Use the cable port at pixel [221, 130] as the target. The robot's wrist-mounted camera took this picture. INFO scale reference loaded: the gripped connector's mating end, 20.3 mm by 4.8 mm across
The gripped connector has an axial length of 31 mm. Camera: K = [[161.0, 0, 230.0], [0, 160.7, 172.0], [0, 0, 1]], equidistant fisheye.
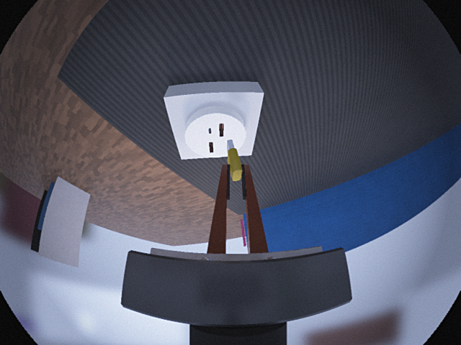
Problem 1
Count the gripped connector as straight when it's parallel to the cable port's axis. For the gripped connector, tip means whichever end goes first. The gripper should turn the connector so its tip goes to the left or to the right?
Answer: So the tip goes to the right.
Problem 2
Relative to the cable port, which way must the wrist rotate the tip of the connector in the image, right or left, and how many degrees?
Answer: Right, 6 degrees
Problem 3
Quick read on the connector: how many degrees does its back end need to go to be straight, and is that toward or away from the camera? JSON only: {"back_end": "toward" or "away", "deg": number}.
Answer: {"back_end": "toward", "deg": 8}
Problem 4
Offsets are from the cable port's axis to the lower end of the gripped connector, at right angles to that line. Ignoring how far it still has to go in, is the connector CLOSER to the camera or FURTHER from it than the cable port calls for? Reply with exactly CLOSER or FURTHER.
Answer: CLOSER
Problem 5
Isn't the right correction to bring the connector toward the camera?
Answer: No
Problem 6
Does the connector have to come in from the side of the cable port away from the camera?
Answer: No
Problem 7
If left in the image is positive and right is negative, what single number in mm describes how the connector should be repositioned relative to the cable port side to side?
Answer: +6.4 mm
